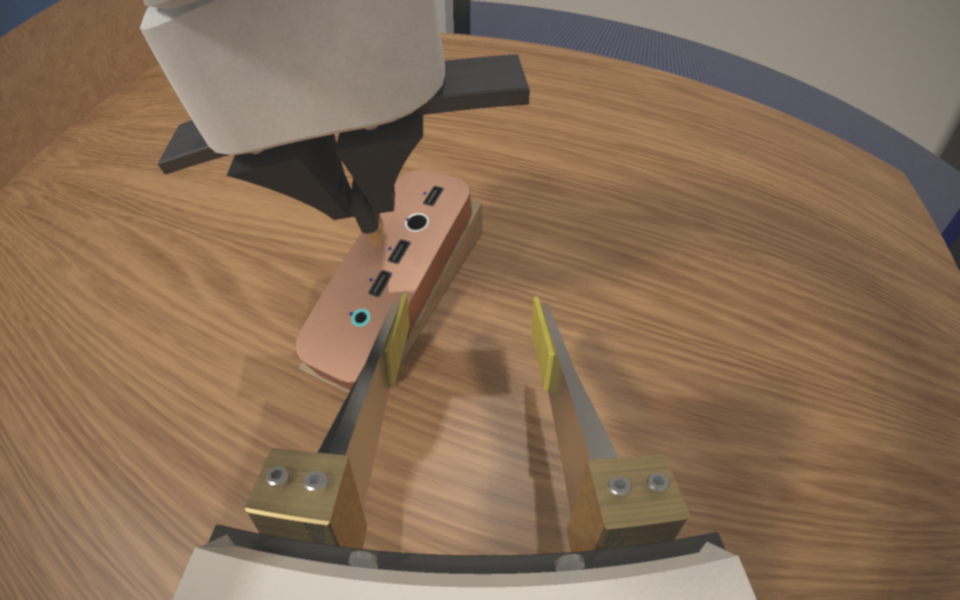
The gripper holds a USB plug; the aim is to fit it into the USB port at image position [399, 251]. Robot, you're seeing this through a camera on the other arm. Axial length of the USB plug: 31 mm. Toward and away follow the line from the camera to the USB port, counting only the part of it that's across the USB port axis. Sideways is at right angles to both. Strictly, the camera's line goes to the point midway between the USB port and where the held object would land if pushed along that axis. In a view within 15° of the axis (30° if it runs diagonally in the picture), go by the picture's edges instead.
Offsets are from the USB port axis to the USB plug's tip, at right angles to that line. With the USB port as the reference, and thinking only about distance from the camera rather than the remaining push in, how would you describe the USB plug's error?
Closer to the camera than the target

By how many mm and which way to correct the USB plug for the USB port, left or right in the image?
6.0 mm right

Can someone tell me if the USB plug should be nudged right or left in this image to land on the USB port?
It should be nudged right.

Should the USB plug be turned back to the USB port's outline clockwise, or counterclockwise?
clockwise

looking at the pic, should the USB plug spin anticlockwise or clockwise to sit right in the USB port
clockwise
